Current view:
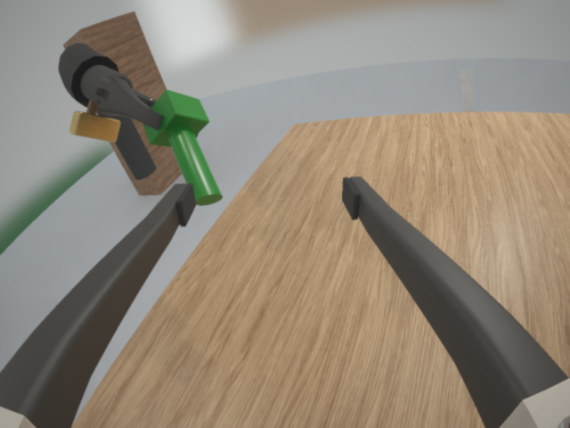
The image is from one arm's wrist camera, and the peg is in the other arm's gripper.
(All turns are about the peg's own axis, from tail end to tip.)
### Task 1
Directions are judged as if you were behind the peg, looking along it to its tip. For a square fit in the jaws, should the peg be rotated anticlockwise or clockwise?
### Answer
Anticlockwise

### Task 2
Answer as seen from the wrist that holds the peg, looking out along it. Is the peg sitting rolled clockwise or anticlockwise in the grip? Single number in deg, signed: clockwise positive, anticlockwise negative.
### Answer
6
